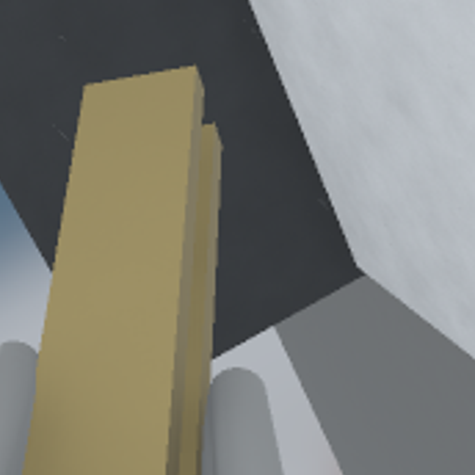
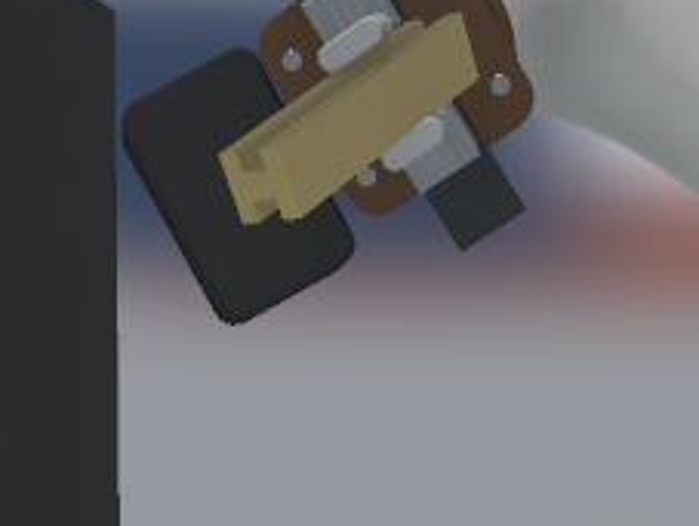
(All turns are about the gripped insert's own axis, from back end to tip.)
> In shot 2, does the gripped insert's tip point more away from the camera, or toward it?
Toward
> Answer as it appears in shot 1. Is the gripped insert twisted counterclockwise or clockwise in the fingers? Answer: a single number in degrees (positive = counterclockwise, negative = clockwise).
20
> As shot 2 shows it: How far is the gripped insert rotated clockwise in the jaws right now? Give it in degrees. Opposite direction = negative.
20
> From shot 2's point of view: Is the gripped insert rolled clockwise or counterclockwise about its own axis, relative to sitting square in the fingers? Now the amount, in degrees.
Clockwise, 20°
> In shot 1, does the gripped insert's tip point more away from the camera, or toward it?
Away
